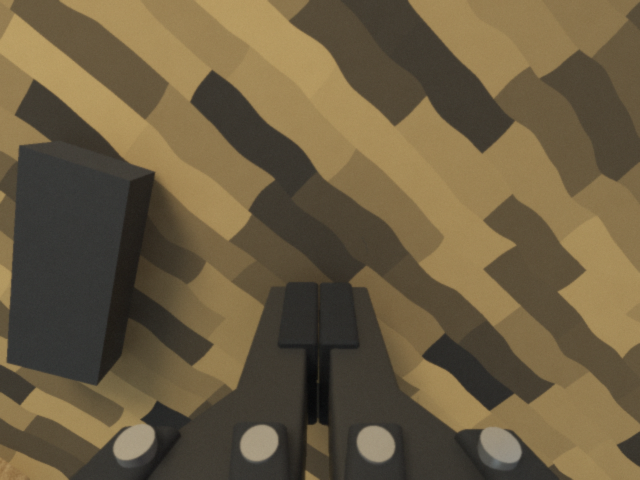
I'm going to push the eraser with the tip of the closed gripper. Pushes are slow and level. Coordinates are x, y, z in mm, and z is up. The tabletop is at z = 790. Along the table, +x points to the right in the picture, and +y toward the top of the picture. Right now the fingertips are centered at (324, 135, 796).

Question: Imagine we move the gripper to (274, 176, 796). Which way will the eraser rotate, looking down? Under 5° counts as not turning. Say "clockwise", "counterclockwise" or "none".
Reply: counterclockwise
